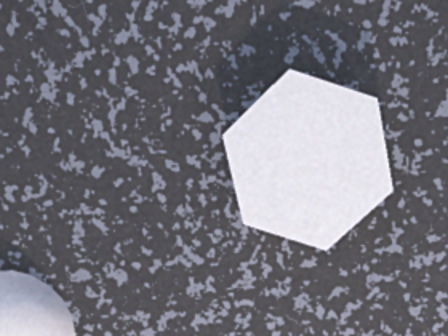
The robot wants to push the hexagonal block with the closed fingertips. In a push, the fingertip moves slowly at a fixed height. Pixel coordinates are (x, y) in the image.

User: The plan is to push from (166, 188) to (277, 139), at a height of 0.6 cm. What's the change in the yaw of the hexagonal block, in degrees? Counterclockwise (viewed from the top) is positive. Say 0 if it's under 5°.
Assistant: -19
